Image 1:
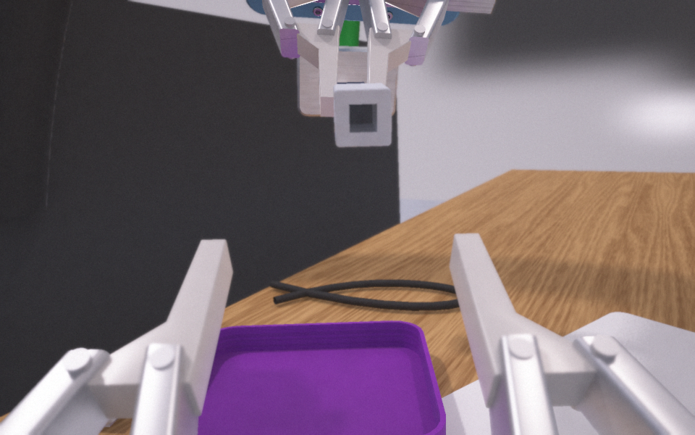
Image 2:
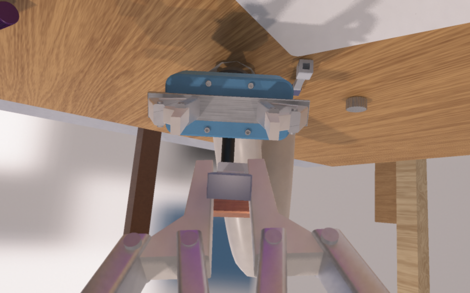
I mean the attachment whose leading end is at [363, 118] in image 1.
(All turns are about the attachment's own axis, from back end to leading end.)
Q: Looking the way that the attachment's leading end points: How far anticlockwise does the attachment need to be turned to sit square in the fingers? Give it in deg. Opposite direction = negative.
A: 4.6
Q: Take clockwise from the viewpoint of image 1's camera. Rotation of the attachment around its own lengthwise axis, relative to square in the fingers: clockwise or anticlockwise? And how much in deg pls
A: Anticlockwise, 4.6°
